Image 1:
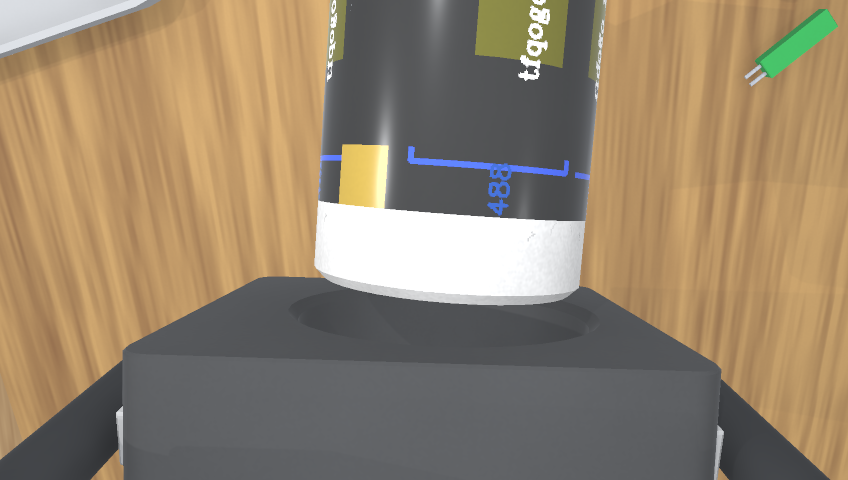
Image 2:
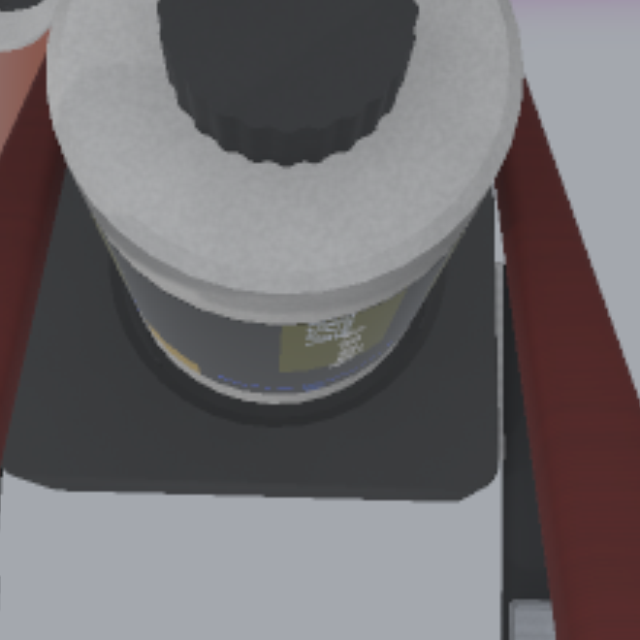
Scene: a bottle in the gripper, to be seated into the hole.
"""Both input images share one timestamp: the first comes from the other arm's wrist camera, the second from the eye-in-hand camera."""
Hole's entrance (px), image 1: (443, 309)
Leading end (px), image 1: (445, 281)
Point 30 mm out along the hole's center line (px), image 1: (447, 170)
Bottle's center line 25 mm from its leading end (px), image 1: (454, 163)
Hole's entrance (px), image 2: (278, 253)
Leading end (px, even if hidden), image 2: (278, 255)
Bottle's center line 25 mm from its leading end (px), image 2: (279, 222)
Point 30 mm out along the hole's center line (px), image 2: (272, 212)
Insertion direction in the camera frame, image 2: [0.00, 0.36, 0.93]
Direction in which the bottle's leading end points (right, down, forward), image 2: [-0.04, 0.35, 0.94]
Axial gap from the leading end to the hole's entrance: 6 mm
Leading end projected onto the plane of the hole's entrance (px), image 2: (279, 263)
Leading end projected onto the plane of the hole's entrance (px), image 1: (444, 310)

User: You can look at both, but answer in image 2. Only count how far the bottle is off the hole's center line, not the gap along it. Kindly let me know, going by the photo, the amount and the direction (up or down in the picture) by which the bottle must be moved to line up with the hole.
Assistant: Up, 2 mm

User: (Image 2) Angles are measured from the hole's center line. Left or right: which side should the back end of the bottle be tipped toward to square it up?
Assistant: Left

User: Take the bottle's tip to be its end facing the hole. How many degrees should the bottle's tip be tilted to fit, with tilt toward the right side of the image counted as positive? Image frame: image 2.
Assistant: 2.5°
